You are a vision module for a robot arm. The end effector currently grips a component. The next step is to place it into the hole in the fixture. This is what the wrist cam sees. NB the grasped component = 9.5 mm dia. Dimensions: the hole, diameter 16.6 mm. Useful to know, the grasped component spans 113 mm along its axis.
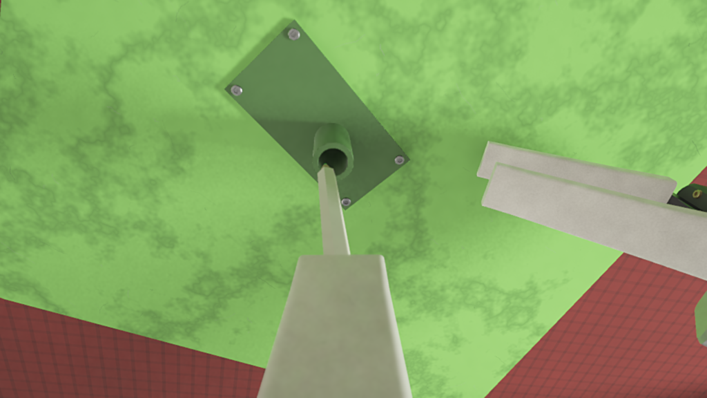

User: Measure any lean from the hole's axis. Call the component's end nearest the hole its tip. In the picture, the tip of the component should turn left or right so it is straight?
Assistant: right

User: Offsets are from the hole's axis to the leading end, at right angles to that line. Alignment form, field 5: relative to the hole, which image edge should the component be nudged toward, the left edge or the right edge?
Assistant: Right edge
